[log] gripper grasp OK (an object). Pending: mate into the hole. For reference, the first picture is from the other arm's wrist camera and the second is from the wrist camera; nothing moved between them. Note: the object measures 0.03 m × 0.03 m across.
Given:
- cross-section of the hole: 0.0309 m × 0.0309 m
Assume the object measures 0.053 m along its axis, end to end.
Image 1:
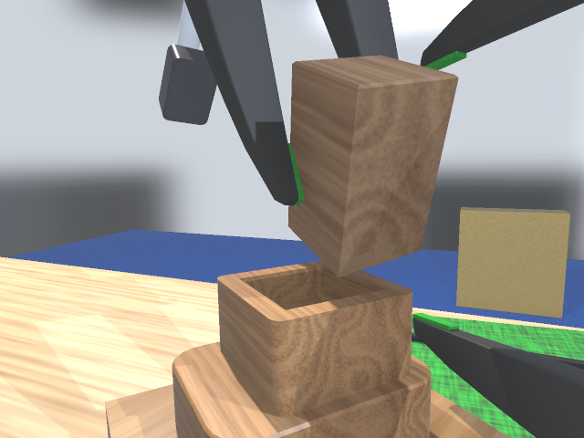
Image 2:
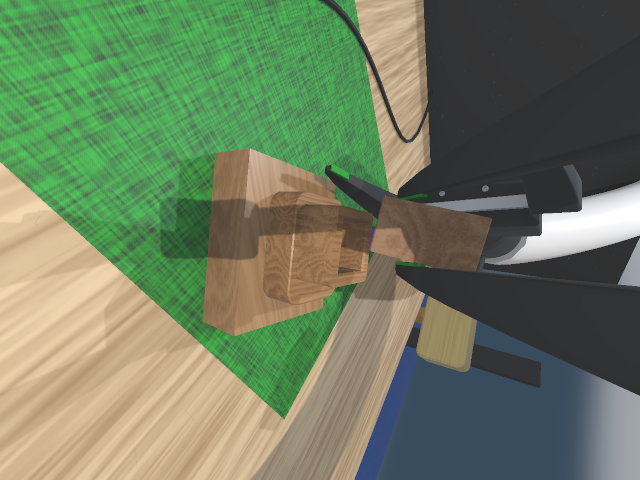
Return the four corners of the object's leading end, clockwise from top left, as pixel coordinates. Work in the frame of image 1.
(290, 228), (361, 210), (416, 251), (338, 277)
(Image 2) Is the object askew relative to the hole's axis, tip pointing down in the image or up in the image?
up
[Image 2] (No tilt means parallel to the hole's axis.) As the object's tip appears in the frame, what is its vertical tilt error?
Tip tilted up
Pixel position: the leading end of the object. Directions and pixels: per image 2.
(377, 224)
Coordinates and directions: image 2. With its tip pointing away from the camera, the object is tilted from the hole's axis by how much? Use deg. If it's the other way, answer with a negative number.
-21
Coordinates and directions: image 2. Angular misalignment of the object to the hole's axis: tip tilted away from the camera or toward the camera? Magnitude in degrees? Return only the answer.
toward, 21°
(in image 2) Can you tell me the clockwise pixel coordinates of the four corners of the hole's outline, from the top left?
(344, 219), (367, 223), (362, 270), (338, 274)
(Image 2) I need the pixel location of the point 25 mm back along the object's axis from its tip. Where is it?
(421, 234)
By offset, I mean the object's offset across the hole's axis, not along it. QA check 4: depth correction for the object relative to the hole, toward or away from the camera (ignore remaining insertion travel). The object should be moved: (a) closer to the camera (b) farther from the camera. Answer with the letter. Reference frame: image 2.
a
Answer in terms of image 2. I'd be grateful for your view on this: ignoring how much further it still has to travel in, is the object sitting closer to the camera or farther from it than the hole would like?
farther
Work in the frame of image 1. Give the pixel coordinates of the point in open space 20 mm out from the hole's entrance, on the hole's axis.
(308, 219)
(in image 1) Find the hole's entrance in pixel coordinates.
(308, 283)
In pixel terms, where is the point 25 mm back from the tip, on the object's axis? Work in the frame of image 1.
(360, 167)
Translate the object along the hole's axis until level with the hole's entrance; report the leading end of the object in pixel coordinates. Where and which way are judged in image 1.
(351, 277)
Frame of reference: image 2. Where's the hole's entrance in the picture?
(354, 247)
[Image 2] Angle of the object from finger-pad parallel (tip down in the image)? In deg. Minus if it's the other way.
-13
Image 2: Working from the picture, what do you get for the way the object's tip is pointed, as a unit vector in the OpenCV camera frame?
[-0.94, -0.25, 0.23]
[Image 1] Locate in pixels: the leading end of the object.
(351, 239)
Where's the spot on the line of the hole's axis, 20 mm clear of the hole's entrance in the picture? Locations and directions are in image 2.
(385, 251)
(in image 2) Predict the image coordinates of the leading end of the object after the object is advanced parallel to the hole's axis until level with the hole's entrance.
(358, 222)
